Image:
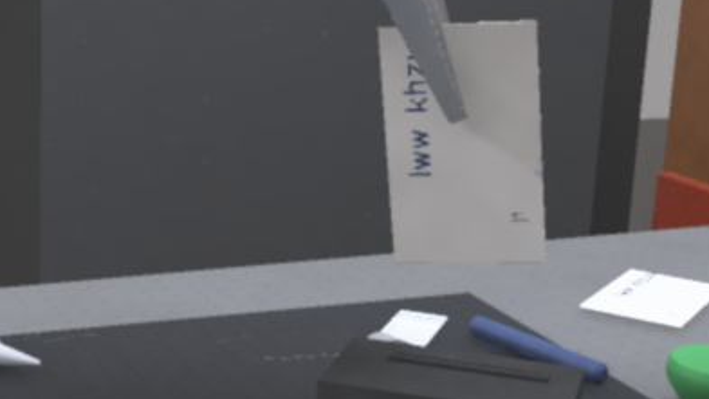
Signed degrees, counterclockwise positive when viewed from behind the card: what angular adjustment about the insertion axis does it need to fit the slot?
-4
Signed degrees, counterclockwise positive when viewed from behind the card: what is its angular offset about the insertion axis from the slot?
+4
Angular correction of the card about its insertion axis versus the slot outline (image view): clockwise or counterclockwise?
clockwise
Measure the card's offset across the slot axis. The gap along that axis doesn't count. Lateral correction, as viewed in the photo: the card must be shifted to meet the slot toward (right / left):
Right
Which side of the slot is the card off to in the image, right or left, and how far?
Left, 2.4 mm
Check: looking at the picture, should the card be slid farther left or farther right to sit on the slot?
Farther right
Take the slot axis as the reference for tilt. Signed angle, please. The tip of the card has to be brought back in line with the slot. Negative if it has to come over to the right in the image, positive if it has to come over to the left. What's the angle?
7°
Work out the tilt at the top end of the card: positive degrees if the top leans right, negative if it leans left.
-7°
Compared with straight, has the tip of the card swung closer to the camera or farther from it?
farther
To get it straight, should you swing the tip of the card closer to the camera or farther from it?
closer
